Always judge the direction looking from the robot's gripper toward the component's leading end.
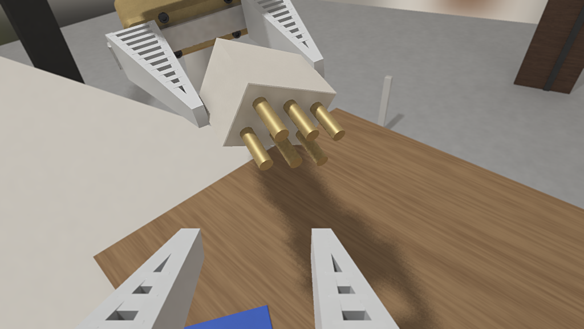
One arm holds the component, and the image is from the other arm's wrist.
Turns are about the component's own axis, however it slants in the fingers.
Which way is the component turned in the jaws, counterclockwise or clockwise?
Counterclockwise
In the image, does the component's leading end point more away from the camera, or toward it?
Toward
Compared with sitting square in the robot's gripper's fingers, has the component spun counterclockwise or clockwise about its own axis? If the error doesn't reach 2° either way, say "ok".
Counterclockwise
